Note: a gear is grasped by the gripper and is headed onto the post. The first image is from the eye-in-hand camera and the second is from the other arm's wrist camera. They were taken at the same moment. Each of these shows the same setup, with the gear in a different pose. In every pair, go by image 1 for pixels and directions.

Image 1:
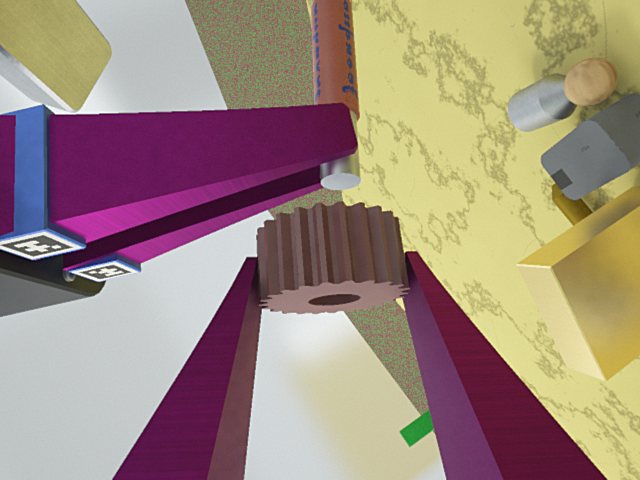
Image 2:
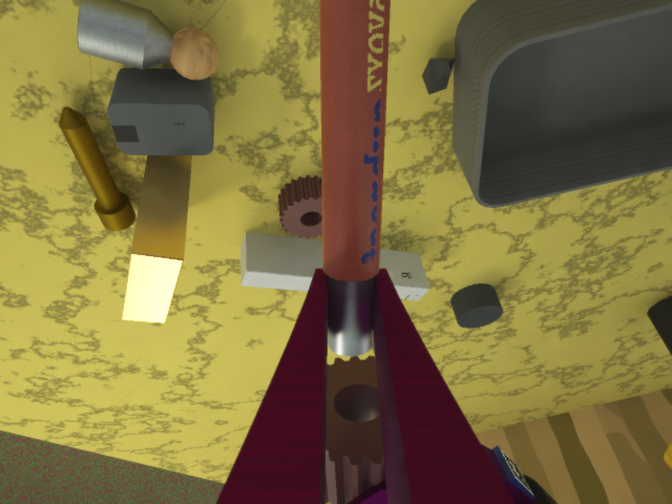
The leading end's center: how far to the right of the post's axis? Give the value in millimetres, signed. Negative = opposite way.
-4.6
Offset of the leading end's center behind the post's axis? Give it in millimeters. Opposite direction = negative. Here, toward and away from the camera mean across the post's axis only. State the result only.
-2.5
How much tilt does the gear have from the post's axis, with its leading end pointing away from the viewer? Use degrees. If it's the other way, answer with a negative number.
+3
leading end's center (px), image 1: x=327, y=231
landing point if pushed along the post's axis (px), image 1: x=325, y=179
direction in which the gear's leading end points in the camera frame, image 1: [-0.08, -0.94, 0.34]

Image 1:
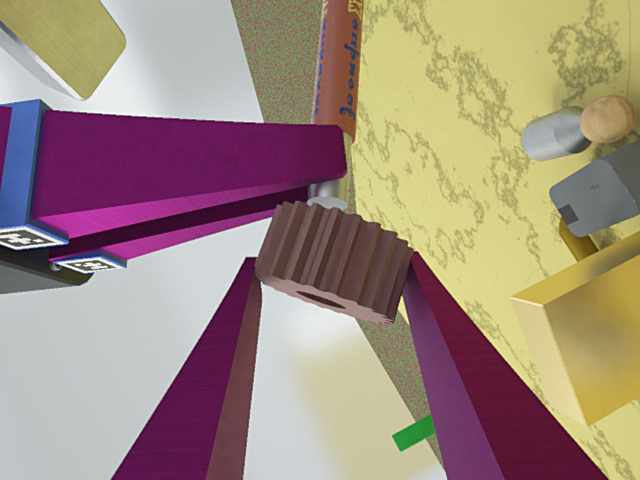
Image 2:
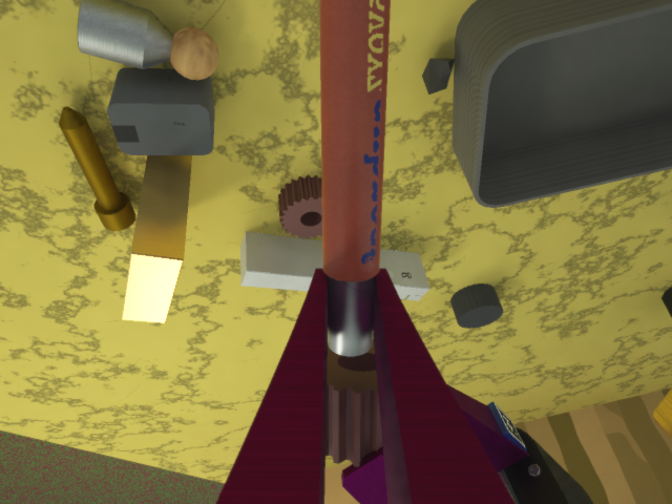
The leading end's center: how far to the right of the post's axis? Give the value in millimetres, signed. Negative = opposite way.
+5.3
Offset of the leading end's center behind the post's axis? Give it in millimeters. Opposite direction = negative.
-4.2
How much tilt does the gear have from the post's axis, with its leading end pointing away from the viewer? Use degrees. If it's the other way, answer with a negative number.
-1
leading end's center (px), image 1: x=343, y=233
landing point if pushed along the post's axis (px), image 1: x=345, y=200
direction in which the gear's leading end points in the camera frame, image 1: [0.32, -0.92, 0.24]

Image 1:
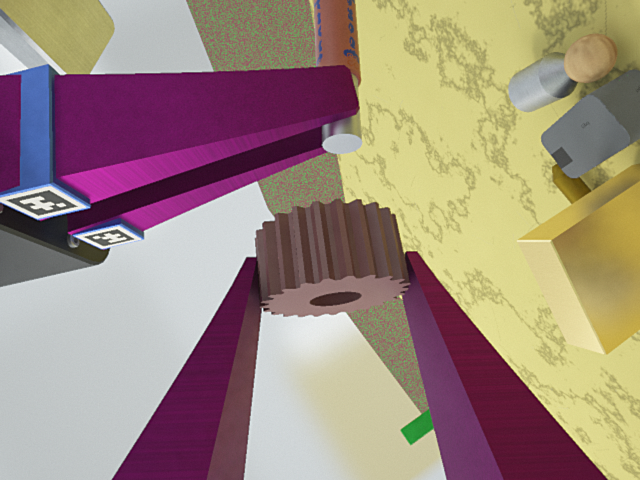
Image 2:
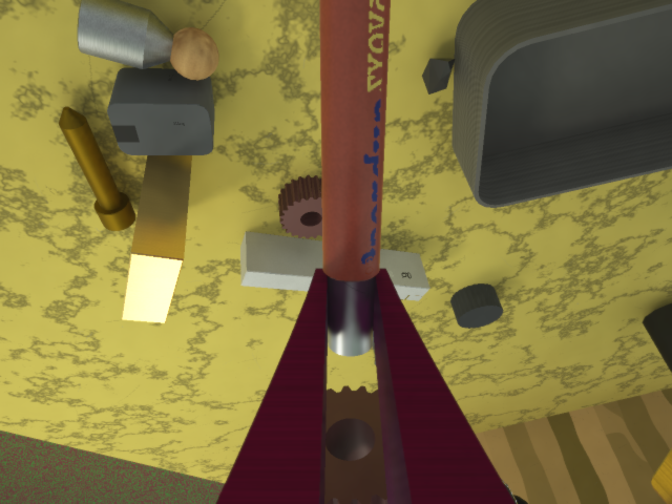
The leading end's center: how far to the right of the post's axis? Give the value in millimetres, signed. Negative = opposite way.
-6.2
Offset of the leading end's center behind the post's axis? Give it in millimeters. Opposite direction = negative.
+0.2
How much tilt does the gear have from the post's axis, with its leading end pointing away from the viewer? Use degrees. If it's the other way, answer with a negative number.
+5
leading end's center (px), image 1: x=326, y=232
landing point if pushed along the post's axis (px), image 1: x=322, y=145
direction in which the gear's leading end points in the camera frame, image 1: [-0.13, -0.92, 0.37]

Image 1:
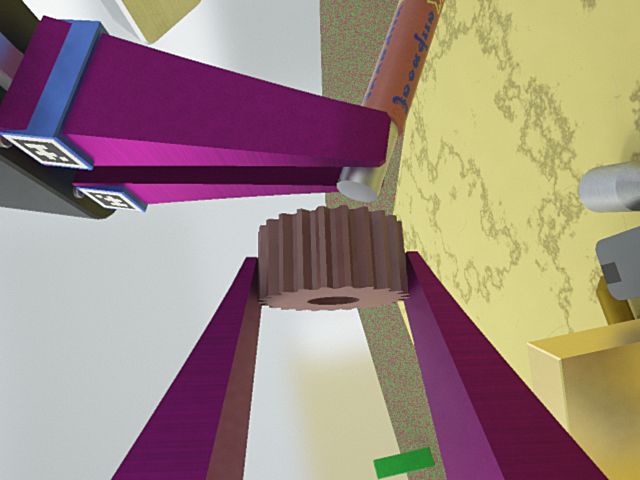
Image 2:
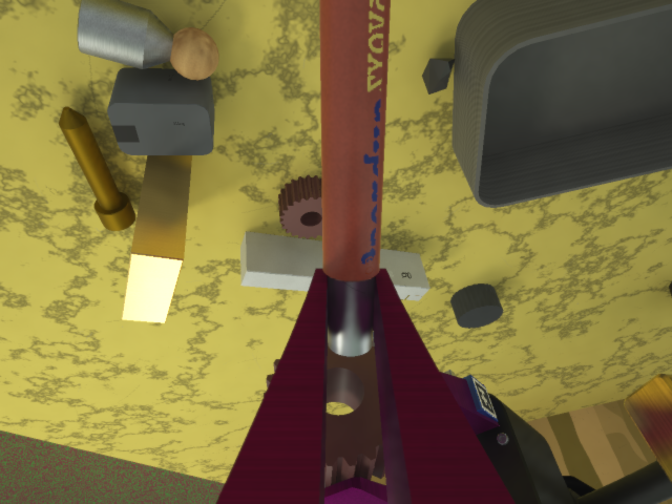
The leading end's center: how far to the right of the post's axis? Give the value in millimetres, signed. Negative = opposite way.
-3.5
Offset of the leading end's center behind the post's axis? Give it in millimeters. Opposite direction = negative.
+3.9
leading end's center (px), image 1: x=330, y=231
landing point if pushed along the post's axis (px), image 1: x=343, y=192
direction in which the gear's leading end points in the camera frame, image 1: [-0.03, -0.96, 0.29]

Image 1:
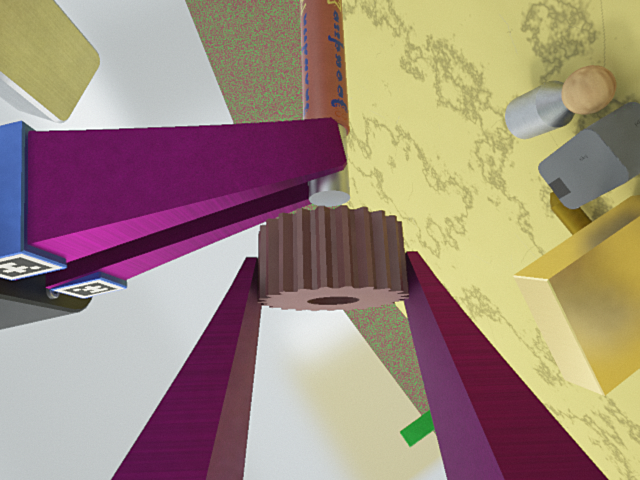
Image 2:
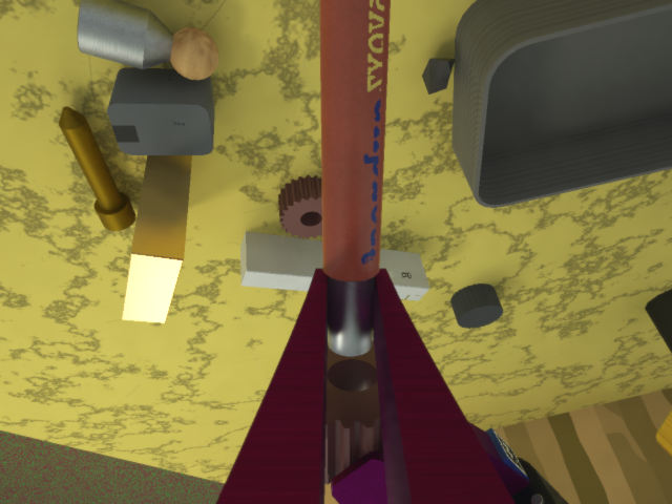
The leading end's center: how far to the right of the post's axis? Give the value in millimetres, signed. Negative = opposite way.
-0.2
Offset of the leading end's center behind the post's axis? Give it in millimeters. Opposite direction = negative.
-0.8
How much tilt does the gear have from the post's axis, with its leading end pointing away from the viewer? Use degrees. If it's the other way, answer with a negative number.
0
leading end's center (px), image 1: x=330, y=231
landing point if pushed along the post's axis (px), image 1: x=328, y=197
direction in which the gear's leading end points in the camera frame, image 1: [-0.03, -0.96, 0.29]

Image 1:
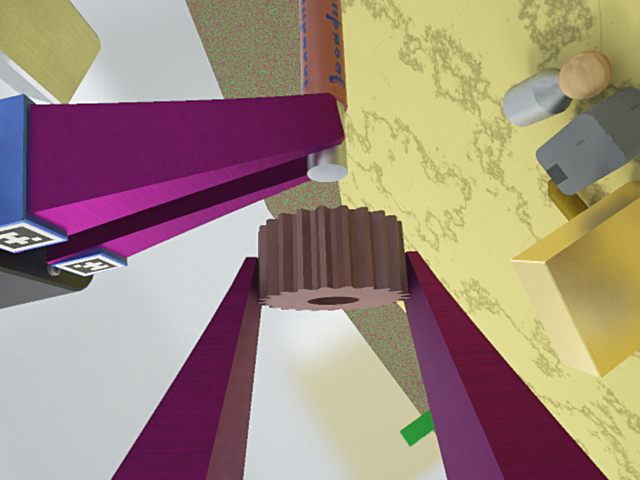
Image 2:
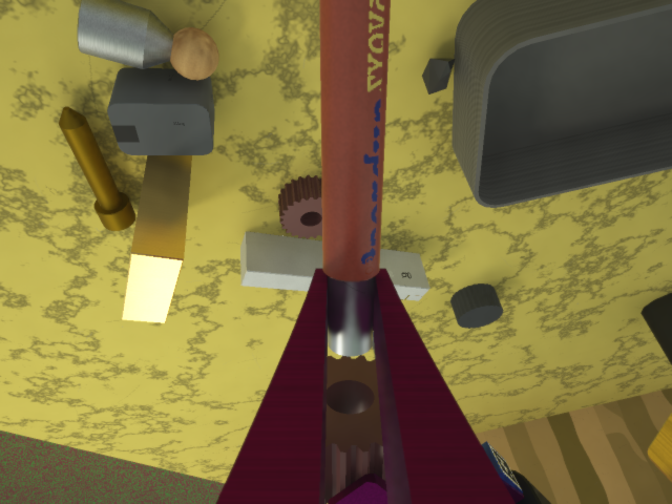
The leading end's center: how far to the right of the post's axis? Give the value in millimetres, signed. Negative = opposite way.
0.0
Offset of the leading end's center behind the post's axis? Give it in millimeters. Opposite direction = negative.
0.0
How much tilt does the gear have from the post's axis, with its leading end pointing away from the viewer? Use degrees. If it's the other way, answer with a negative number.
0
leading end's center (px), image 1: x=330, y=231
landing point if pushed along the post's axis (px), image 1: x=327, y=173
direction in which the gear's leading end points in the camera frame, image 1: [-0.03, -0.96, 0.29]
